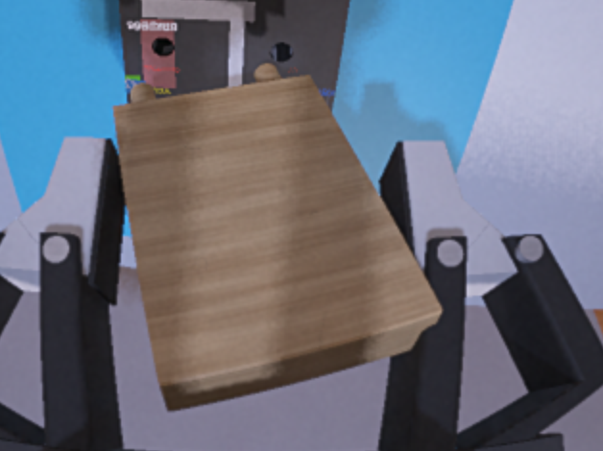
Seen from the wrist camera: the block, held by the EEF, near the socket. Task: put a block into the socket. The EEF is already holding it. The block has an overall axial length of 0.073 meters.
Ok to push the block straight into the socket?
Not yet. Tilt the block's back end 16° left, pivoting on its tip. Roll it 3° clockwise, as seen from its back end. Shift the block 3.4 mm right and 2.2 mm to the near side. Then slide it straight in.

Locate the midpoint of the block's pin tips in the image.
[204, 81]

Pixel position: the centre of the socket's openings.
[222, 49]

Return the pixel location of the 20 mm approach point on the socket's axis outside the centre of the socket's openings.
[217, 97]

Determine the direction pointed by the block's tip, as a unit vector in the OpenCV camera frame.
[-0.26, -0.61, 0.75]

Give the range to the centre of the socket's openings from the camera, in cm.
14.3 cm

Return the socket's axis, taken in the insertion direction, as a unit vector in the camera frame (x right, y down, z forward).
[0.02, -0.61, 0.79]

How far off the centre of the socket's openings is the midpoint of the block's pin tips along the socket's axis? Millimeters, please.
11.2 mm

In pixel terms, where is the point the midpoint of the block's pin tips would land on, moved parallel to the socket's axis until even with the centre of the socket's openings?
[207, 55]

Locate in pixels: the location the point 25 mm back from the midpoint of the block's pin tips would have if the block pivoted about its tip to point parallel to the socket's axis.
[194, 153]
